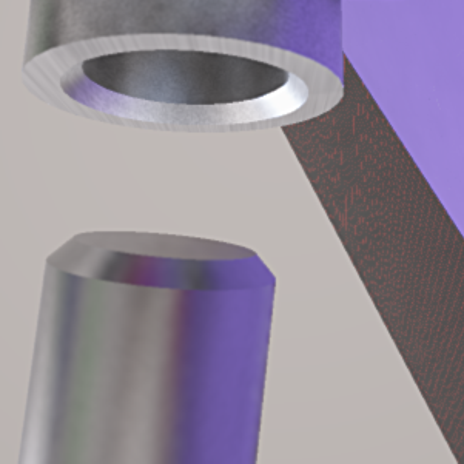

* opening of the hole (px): (186, 93)
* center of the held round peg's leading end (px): (166, 244)
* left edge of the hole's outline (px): (80, 88)
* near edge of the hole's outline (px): (189, 57)
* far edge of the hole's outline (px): (184, 120)
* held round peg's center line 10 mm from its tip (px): (151, 368)

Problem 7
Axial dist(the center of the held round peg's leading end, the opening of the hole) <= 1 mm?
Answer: no
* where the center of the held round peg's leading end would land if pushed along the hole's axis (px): (175, 83)

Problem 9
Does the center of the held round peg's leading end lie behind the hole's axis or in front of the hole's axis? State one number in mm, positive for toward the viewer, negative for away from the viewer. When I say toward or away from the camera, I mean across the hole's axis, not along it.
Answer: 2.6

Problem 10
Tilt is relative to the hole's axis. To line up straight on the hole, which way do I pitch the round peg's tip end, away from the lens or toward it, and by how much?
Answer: Away from the lens, 13°

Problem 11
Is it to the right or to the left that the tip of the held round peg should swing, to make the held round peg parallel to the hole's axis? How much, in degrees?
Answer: 4 degrees left
